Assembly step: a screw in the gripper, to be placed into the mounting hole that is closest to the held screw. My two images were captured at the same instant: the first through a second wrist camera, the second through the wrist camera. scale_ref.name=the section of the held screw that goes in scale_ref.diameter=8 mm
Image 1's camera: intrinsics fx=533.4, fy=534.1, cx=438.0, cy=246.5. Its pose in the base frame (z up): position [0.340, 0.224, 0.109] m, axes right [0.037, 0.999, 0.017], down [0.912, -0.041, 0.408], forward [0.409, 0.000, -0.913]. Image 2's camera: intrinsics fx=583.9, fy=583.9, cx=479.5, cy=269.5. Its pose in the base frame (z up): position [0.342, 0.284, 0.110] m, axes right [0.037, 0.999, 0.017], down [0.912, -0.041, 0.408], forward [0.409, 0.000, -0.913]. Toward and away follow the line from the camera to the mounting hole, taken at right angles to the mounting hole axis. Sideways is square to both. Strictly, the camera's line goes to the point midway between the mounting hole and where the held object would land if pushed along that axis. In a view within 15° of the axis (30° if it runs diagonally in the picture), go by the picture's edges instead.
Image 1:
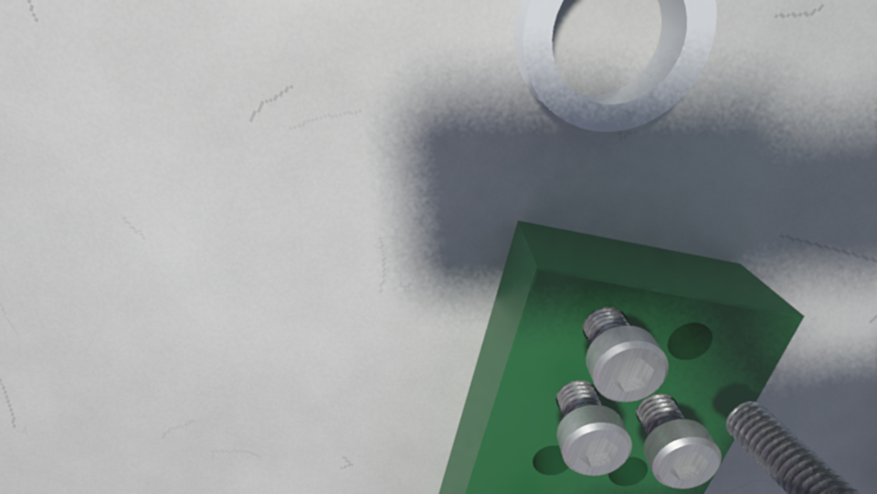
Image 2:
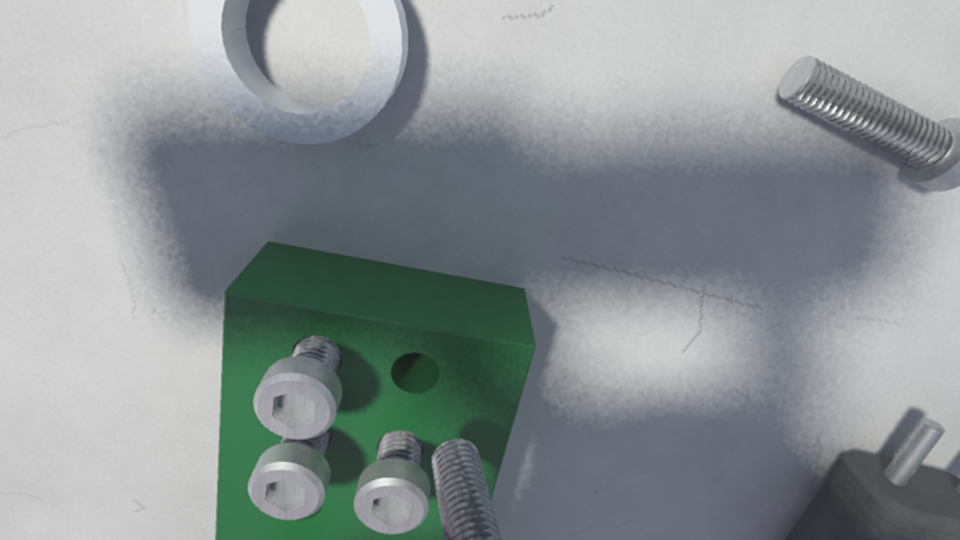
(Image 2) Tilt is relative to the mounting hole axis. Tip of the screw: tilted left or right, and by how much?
Left by 9°

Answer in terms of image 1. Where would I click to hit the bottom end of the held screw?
(744, 417)

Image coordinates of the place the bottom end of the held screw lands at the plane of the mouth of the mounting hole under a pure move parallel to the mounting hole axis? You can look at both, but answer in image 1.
(715, 380)

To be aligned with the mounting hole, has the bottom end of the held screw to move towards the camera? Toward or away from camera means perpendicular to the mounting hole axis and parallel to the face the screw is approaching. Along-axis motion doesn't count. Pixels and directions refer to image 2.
Yes

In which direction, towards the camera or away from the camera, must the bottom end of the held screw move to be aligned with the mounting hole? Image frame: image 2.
Towards

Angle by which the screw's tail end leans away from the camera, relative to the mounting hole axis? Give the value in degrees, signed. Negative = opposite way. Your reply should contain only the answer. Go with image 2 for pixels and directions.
-2

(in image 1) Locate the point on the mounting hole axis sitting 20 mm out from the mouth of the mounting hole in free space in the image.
(746, 413)

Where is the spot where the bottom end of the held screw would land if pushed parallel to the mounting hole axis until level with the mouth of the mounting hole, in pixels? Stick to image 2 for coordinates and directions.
(456, 416)

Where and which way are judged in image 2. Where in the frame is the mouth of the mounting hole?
(415, 373)

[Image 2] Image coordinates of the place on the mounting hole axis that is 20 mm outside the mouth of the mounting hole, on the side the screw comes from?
(403, 452)

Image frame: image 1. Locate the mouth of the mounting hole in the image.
(689, 341)

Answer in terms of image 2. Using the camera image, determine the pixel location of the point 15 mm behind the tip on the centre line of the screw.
(470, 527)

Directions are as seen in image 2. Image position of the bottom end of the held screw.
(454, 456)
